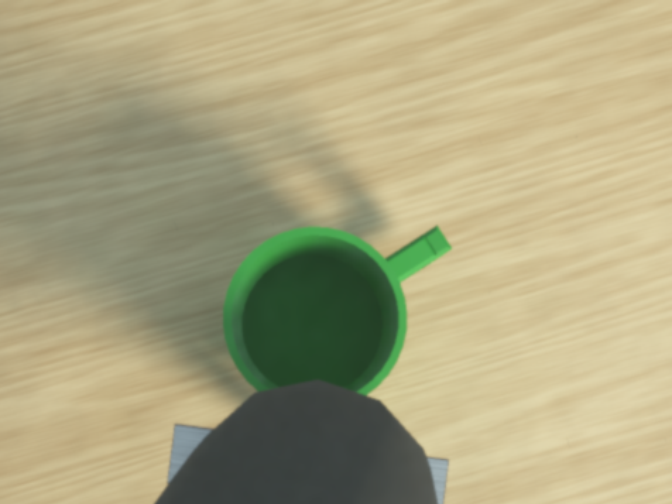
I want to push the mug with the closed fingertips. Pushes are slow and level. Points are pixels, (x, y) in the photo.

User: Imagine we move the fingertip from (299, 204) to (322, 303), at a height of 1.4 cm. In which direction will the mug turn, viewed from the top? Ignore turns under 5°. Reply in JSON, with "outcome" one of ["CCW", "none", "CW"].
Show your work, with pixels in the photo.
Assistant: In the photo, it goes mostly down.
The center of mass is at (324, 315).
The push's line passes through the center of mass.
Pushing down, through the center of mass, slides it with almost no turn.
Answer: {"outcome": "none"}
